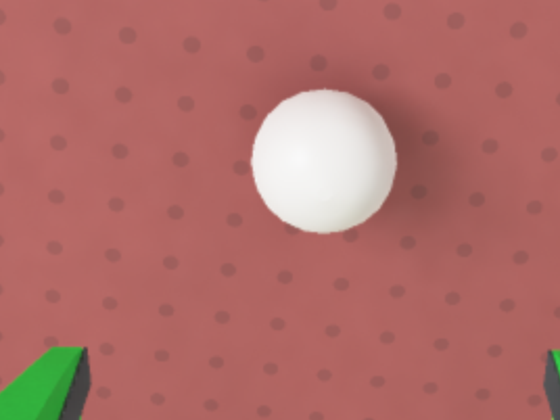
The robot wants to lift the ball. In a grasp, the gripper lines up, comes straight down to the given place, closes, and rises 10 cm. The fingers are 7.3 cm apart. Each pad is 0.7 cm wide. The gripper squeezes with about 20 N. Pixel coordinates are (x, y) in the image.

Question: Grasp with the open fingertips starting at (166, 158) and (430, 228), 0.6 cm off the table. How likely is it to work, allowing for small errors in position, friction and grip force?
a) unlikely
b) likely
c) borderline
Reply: c
